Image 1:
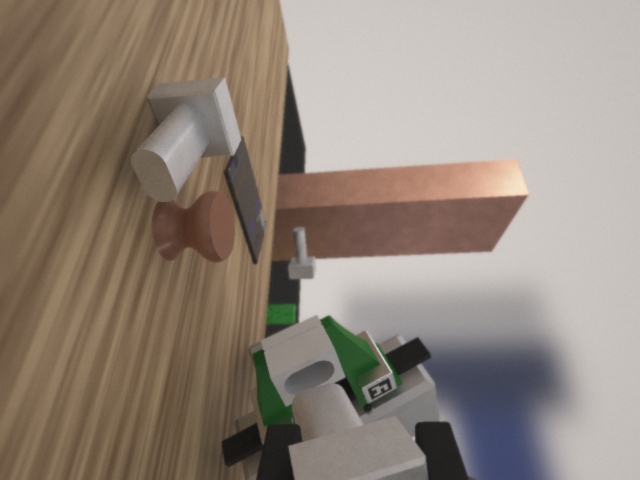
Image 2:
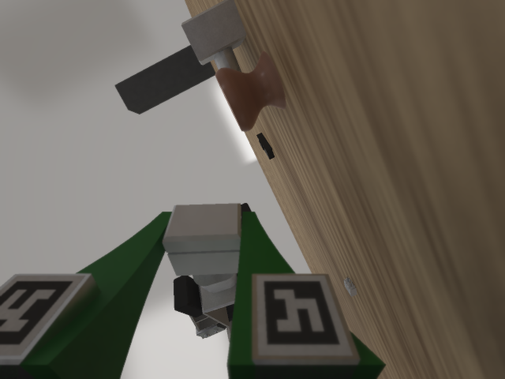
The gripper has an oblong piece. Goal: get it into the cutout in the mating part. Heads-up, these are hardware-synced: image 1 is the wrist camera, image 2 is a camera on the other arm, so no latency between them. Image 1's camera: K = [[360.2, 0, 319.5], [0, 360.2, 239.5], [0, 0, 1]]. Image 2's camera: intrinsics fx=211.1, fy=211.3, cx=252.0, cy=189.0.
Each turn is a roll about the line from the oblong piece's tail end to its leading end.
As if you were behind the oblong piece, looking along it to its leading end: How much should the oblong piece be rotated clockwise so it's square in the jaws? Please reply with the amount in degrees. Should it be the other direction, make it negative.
5.0

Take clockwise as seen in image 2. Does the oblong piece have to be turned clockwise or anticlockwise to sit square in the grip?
Anticlockwise

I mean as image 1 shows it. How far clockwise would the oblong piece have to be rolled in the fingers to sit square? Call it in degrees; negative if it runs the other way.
5.0

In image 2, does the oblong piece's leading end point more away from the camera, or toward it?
Toward
